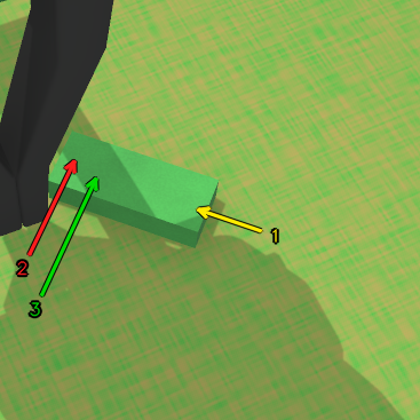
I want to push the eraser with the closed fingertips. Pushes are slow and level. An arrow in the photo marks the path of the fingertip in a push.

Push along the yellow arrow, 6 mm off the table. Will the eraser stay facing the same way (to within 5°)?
Yes.
